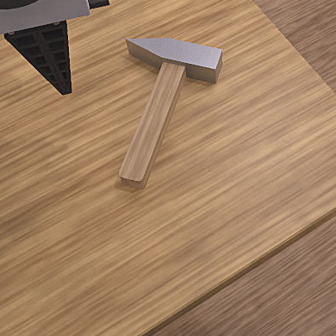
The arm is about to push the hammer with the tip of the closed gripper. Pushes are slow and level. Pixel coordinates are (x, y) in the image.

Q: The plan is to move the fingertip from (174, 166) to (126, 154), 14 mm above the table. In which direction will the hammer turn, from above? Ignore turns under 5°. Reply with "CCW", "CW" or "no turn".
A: CW
